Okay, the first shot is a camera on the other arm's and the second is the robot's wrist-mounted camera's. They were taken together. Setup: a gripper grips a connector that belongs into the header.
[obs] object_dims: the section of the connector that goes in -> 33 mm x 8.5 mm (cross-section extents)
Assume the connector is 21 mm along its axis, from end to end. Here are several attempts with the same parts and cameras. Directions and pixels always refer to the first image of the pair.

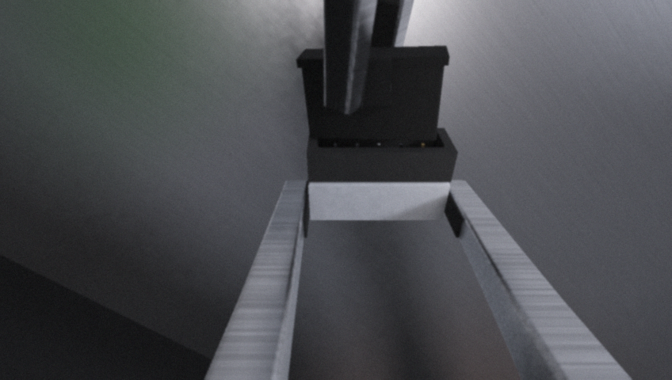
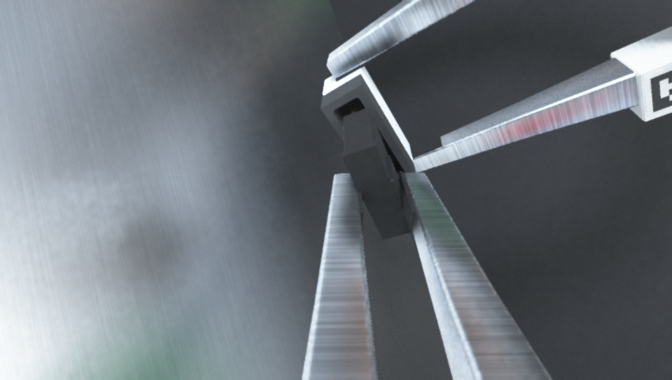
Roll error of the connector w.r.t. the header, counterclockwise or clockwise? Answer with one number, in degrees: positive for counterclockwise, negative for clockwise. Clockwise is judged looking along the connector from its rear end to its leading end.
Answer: -10
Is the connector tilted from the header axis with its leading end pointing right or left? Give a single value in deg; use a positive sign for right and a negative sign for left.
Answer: 4
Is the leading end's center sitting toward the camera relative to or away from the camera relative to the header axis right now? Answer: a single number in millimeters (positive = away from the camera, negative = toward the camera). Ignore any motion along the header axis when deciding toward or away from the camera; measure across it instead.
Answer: 0.5
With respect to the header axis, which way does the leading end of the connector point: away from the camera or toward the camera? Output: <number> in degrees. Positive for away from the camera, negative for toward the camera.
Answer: 1

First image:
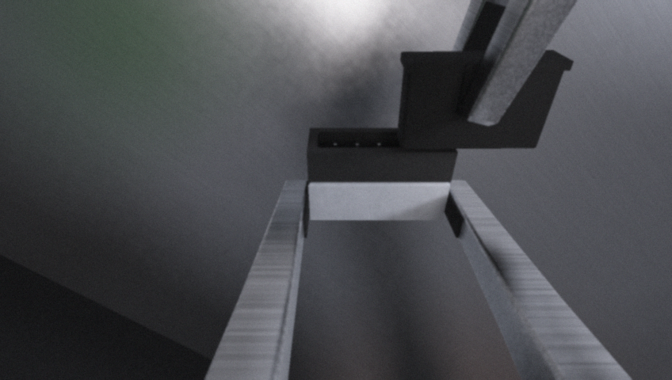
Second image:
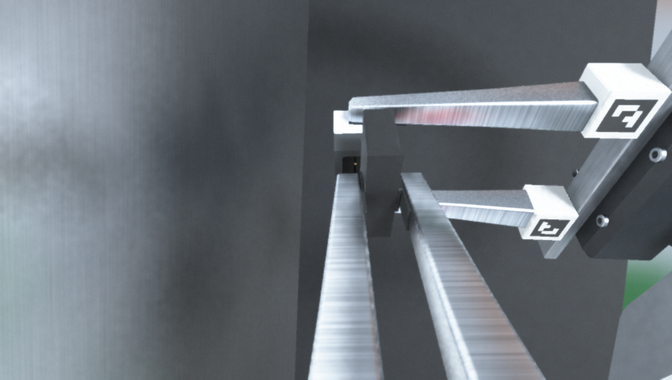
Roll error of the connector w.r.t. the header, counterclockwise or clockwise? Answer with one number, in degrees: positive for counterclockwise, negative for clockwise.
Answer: -1
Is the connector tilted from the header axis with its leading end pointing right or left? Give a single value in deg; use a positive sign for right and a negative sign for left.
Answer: 1
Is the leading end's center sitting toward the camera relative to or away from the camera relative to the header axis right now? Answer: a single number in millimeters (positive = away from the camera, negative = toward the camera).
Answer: -0.2
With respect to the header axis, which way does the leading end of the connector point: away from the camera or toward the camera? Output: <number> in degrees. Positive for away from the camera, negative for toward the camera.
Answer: 0

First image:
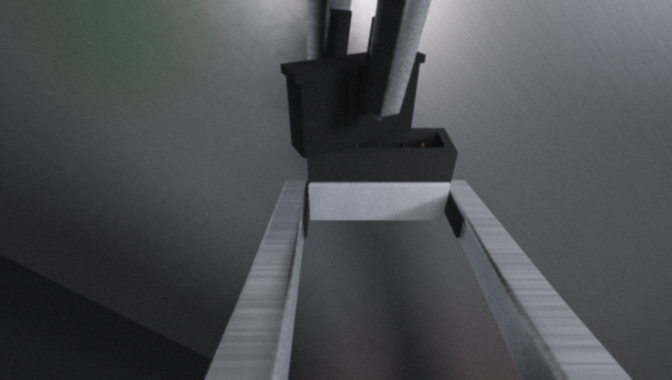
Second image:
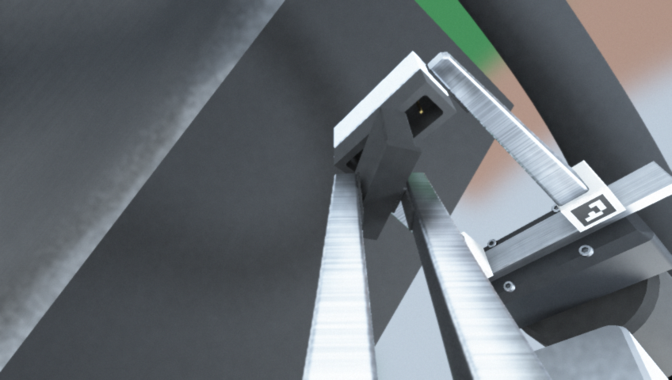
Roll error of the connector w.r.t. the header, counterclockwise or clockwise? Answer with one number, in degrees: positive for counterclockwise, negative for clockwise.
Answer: 27
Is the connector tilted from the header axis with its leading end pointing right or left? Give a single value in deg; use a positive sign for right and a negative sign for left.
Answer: 0
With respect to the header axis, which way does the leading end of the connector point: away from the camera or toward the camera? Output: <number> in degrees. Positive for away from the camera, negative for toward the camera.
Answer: 0

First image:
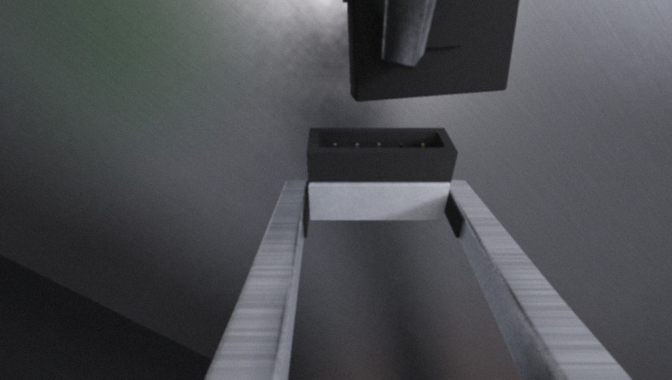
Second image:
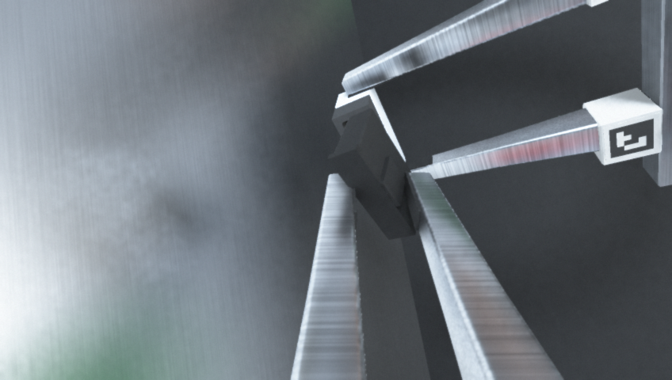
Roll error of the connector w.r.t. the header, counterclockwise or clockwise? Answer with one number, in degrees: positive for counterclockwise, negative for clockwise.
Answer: 6
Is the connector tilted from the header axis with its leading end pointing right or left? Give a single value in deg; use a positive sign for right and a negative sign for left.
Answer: 5
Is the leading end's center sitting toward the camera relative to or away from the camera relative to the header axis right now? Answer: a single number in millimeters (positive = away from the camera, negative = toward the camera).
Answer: -7.4
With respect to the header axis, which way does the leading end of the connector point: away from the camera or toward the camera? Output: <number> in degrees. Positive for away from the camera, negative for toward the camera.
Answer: -10

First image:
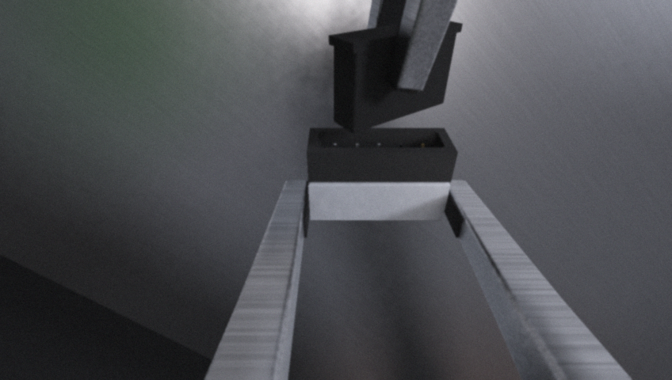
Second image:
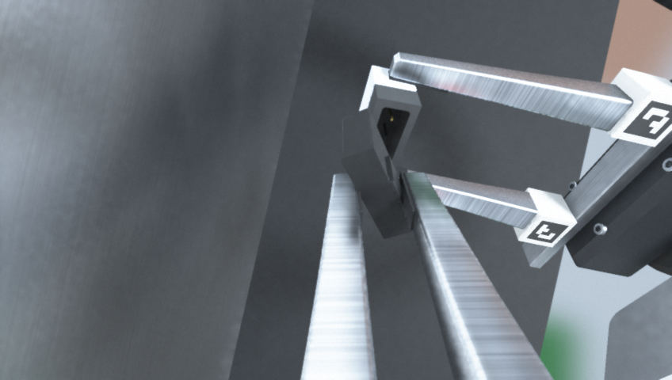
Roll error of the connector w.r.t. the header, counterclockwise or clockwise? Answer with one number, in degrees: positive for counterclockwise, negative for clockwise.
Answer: 35
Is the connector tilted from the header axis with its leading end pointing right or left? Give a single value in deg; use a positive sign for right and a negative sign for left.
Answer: 0
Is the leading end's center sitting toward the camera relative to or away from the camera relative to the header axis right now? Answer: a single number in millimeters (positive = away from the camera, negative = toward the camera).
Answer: 4.5
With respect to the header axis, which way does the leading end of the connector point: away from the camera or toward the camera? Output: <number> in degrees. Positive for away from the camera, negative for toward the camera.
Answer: 0
